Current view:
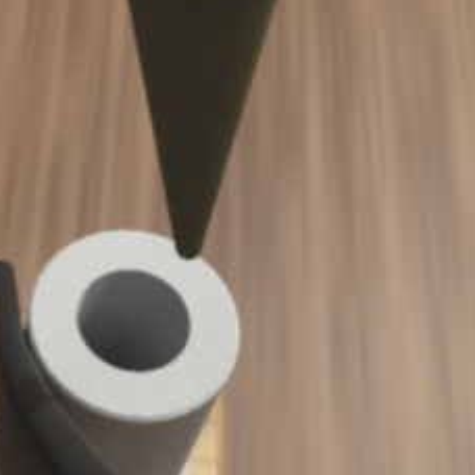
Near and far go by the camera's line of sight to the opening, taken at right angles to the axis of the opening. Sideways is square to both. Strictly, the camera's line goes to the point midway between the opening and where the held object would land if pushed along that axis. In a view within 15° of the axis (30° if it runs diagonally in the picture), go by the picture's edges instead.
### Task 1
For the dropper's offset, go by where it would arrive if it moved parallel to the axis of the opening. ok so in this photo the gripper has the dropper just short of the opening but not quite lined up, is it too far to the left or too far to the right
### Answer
too far to the right
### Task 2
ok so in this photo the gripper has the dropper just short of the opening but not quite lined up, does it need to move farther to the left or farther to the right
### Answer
farther to the left
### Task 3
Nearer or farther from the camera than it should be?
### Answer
nearer
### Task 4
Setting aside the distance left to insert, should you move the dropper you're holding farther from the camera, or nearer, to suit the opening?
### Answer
Farther
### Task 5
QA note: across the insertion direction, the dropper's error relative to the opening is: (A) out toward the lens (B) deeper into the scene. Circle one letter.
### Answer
A
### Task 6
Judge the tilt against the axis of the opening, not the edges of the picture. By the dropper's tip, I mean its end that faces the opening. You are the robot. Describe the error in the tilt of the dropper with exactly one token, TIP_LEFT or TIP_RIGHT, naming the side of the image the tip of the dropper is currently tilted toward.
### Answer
TIP_RIGHT
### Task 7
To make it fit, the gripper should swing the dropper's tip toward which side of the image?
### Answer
Left
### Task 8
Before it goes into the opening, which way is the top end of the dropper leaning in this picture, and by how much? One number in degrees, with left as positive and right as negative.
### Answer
8°
